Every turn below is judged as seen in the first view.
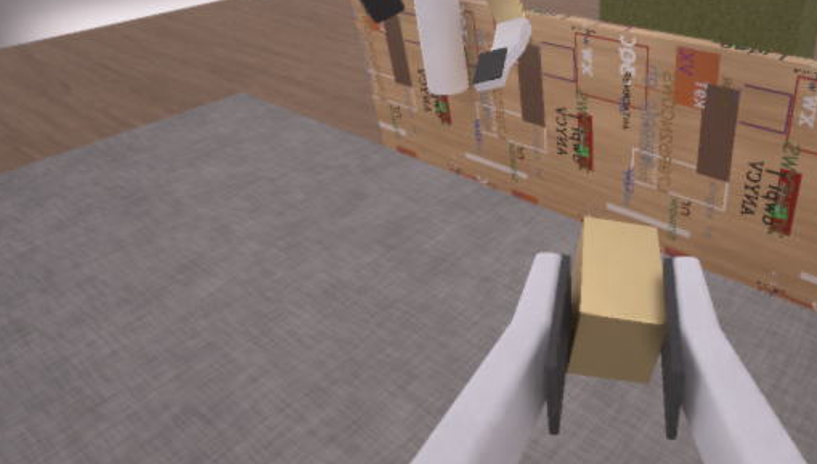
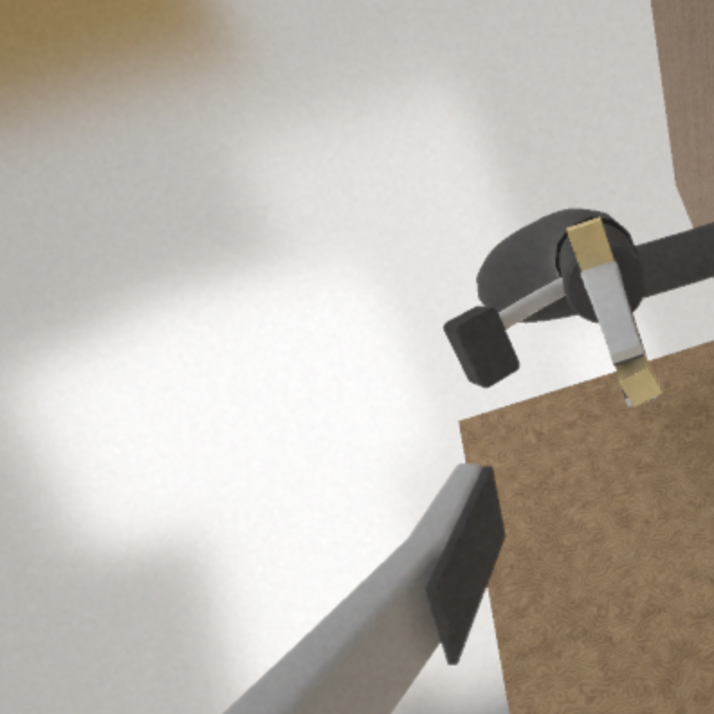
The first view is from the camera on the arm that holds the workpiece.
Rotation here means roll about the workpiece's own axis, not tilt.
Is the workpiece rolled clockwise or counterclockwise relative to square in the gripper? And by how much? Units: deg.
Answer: 10.5° clockwise
